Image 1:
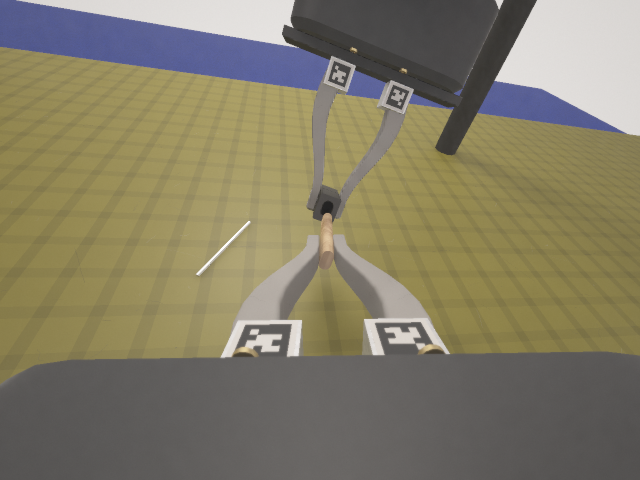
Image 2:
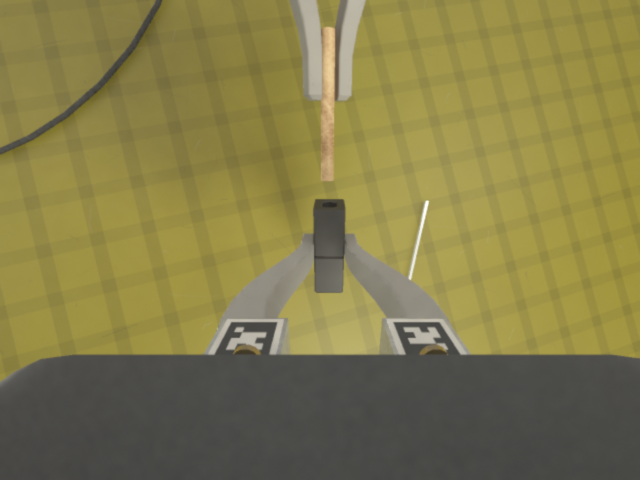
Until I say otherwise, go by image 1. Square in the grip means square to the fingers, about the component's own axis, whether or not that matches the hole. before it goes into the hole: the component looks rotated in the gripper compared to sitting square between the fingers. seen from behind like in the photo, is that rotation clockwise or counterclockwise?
clockwise
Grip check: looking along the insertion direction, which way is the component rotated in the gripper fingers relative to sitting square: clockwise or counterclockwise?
Clockwise
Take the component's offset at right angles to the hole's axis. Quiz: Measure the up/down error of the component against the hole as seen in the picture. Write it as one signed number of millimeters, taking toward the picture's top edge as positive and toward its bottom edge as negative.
-5.2 mm
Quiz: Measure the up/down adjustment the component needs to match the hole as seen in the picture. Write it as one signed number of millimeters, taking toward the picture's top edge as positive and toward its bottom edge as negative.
+5.2 mm
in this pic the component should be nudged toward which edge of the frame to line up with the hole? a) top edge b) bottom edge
a
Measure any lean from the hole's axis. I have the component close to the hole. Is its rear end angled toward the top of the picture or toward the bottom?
Bottom
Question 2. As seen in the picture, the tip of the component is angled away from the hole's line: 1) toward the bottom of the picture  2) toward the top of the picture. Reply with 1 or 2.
2
